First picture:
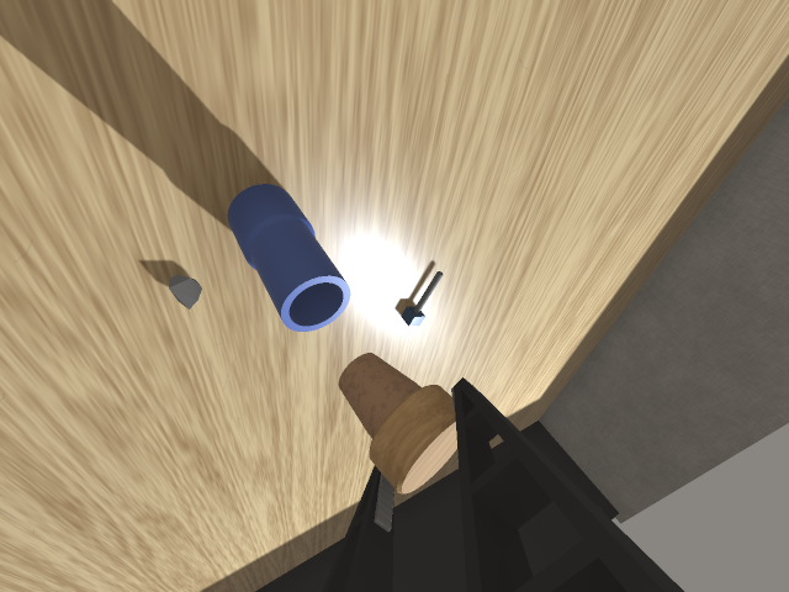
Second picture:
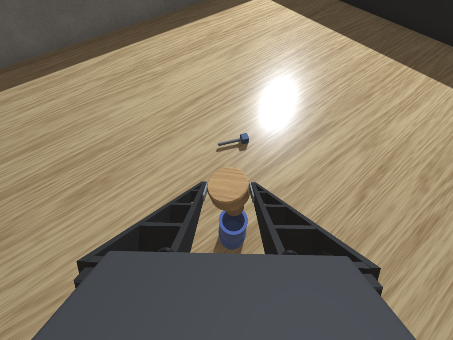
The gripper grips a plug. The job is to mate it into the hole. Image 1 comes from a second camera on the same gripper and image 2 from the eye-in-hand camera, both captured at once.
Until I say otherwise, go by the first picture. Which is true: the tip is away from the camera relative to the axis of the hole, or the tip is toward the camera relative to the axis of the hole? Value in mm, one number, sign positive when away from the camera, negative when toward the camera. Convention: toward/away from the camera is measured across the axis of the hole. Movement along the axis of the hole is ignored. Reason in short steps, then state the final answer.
The first picture: tip at [358, 372], hole at [317, 305]
The second picture: tip at [234, 207], hole at [233, 220]
Let g be the gap along the axis, d the offset away from the first picture's camera, and s the offset to the right in the first picture
s ≈ 0.2 mm
In the first picture it looks 27.2 mm out along the axis: 0.76 g + 0.65 d = 27.2
In the second picture it looks 11.0 mm out along the axis: 0.3 g + 0.87 d + 0.4 s = 11.0
Solving: g = 35.5 mm, d = 0.3 mm
Final answer: +0.3
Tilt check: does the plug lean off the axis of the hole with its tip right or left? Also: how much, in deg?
Left, 11°
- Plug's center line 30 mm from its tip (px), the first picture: [417, 434]
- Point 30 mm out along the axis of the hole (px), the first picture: [350, 360]
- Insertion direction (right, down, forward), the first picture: [-0.51, -0.64, 0.57]
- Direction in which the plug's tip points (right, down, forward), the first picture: [-0.66, -0.53, 0.54]
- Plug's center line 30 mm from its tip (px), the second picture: [229, 189]
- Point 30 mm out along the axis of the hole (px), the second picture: [234, 209]
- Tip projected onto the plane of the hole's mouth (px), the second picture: [233, 219]
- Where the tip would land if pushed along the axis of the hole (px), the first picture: [318, 305]
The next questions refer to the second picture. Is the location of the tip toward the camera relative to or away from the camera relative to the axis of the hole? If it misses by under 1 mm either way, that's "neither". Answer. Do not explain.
neither
